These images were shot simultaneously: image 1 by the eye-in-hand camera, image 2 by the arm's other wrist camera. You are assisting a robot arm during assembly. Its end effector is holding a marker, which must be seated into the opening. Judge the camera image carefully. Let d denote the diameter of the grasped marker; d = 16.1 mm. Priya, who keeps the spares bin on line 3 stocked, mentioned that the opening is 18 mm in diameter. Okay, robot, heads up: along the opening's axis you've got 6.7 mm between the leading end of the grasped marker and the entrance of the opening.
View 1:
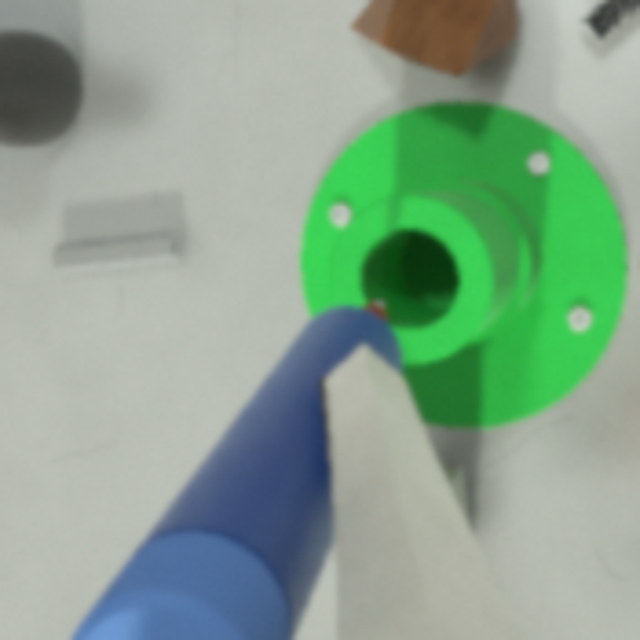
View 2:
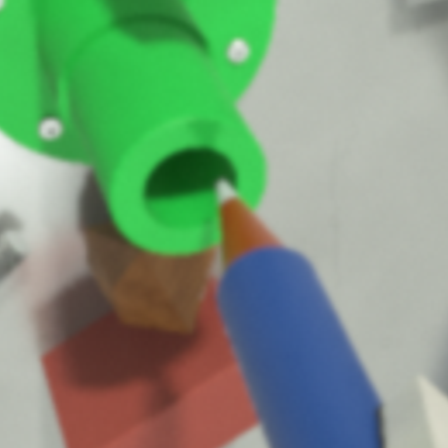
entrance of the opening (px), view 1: (409, 278)
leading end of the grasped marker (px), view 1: (378, 305)
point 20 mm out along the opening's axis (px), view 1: (385, 288)
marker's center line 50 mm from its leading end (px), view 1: (333, 385)
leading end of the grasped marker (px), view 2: (222, 185)
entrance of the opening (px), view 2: (190, 188)
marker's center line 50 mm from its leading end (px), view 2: (290, 343)
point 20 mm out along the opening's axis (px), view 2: (222, 252)
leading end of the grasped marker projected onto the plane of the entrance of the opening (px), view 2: (211, 165)
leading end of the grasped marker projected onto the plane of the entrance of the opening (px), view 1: (386, 301)
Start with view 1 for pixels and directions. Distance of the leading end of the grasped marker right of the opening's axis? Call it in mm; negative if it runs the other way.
-4.0
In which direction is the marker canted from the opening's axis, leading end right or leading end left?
left
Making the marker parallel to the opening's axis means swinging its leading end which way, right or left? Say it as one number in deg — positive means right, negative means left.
5
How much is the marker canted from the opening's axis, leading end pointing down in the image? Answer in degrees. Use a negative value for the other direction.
-7
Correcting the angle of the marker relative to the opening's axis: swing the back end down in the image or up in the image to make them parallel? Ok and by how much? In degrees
up, 7°
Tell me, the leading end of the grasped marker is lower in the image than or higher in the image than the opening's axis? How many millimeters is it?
lower, 4.2 mm
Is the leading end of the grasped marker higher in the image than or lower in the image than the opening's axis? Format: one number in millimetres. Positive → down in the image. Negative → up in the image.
4.2
